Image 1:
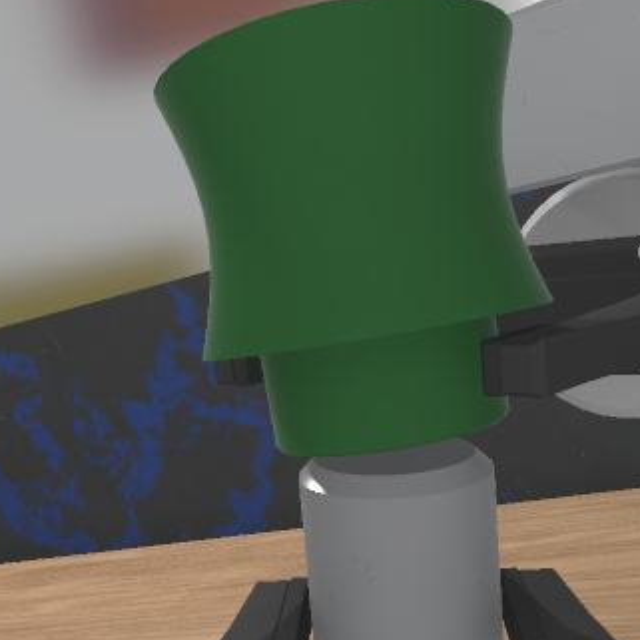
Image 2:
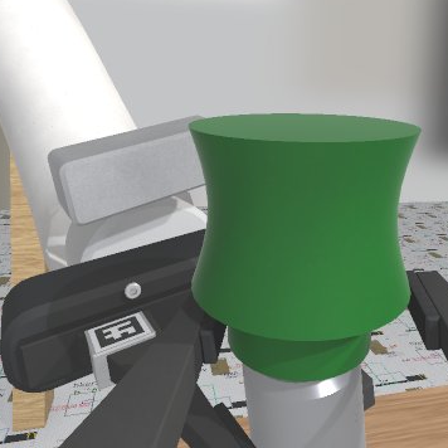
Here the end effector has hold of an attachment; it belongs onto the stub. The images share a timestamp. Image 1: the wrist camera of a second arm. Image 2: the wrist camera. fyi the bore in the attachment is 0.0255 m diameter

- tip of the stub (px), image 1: (393, 452)
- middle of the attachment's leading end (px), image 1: (391, 427)
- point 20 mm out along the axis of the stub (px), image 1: (381, 287)
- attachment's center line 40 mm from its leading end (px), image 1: (335, 94)
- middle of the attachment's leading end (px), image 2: (298, 334)
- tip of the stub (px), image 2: (300, 348)
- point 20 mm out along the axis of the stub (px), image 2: (291, 254)
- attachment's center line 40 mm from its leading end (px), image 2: (303, 135)
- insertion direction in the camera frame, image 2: [0.09, 0.98, 0.18]
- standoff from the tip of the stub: 3.1 mm
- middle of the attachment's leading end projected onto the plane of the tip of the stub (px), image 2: (300, 348)
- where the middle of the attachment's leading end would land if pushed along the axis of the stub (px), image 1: (393, 452)
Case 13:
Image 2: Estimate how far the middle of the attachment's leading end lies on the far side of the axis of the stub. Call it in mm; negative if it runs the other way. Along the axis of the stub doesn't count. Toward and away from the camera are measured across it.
0.0
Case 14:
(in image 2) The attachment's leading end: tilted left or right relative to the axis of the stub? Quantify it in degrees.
left, 6°
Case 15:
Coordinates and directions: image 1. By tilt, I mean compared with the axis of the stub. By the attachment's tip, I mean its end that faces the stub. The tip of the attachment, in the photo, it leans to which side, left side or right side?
right
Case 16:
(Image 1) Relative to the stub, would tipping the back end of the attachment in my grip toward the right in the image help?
Yes
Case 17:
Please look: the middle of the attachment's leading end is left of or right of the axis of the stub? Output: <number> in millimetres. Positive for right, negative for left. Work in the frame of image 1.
0.0
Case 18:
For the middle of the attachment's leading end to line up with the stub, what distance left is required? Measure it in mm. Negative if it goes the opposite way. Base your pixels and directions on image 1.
0.0
